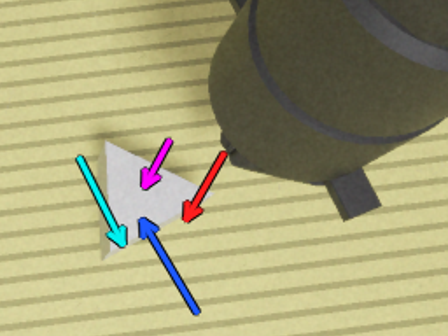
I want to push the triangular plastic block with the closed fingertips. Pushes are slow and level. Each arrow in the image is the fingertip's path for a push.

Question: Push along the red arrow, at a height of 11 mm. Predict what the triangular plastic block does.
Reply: It slides, and turns clockwise by about 30° (seen from above).
